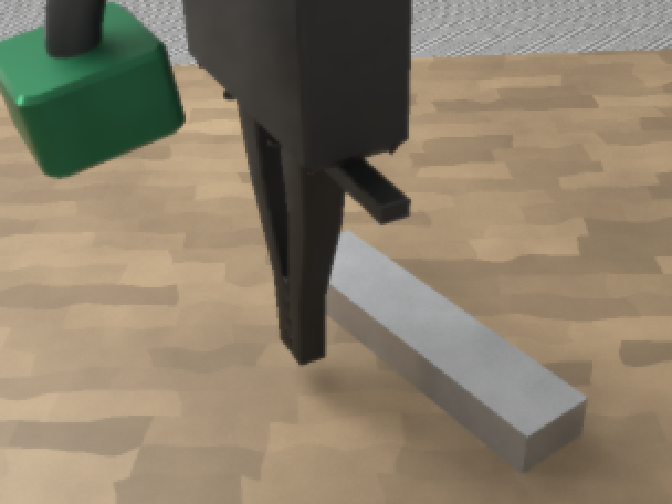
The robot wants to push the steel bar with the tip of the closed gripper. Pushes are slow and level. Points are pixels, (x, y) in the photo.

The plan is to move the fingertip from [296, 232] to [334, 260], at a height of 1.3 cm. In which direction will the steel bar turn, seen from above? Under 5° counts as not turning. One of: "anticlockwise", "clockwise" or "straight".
straight
